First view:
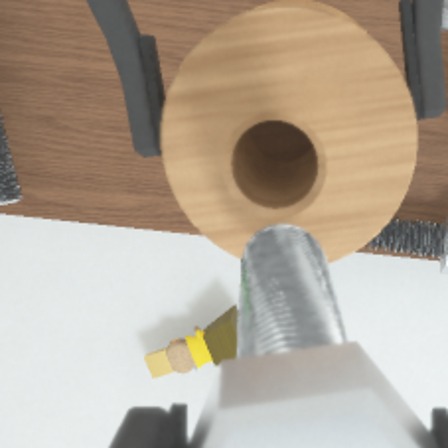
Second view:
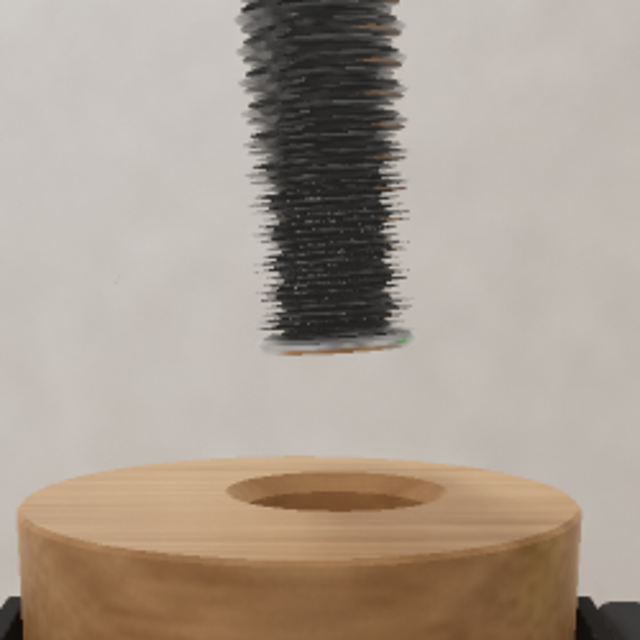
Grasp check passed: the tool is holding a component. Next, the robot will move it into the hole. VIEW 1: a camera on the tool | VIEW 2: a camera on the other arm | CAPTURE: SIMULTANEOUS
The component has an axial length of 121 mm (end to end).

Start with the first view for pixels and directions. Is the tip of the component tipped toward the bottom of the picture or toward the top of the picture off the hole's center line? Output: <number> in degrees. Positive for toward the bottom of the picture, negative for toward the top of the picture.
-0.3
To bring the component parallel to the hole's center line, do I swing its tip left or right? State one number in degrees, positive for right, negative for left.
3.4
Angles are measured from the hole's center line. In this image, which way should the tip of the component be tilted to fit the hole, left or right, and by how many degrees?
Right, 3.4 degrees
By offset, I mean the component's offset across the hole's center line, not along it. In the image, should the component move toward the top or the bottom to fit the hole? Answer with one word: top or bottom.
top
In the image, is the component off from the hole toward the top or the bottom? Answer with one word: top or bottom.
bottom
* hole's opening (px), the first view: (274, 166)
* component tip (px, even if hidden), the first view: (283, 265)
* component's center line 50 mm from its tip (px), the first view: (291, 335)
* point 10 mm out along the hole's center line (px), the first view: (272, 173)
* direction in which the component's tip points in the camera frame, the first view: [-0.06, -0.41, 0.91]
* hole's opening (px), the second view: (336, 490)
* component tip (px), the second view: (336, 348)
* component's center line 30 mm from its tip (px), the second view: (323, 86)
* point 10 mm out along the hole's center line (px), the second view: (337, 399)
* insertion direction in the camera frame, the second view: [0.00, 0.96, 0.27]
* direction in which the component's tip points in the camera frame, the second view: [0.06, 0.96, 0.26]
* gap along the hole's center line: 0.0139 m
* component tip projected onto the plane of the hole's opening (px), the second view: (335, 461)
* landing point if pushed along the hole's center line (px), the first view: (285, 250)
